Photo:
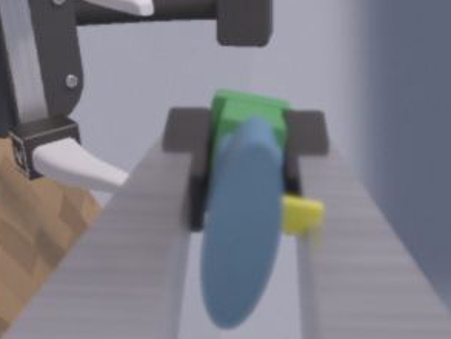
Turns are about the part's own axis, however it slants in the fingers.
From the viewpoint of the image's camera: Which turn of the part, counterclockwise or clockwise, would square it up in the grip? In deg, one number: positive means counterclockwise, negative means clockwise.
9.0
